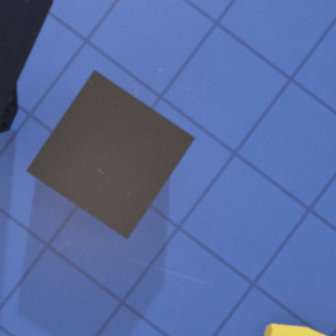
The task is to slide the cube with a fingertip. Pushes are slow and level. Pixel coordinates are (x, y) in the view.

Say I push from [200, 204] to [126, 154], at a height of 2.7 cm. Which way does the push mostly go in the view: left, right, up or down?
left

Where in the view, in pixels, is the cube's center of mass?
[106, 159]

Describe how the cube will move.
It slides, and turns counterclockwise by about 10° (seen from above).
